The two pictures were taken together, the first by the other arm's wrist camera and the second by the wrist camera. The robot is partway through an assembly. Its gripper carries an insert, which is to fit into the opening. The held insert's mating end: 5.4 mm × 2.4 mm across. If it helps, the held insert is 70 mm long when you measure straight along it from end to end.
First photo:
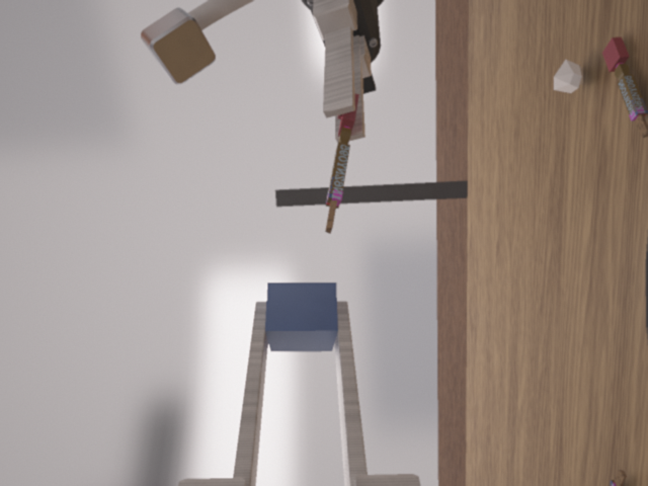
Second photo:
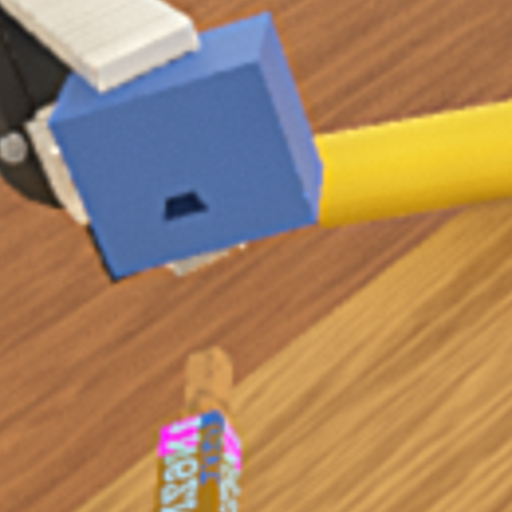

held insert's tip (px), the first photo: (328, 230)
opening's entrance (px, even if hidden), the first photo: (313, 295)
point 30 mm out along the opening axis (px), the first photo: (312, 221)
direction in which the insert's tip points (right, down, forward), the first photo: [-0.15, 0.87, -0.47]
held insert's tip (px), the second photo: (206, 357)
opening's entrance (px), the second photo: (183, 205)
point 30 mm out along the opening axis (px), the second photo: (149, 327)
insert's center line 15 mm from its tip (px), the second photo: (200, 449)
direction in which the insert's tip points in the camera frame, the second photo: [0.03, -0.70, 0.72]
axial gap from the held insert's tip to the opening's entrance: 28 mm
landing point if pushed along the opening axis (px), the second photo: (232, 239)
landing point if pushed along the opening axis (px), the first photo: (330, 299)
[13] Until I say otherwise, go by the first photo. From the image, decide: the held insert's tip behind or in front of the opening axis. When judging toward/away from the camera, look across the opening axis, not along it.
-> behind
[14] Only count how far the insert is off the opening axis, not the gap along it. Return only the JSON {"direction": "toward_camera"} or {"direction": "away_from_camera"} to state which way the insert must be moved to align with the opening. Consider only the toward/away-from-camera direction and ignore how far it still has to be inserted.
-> {"direction": "toward_camera"}
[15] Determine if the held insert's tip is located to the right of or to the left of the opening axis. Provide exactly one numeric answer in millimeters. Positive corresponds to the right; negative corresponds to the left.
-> 6
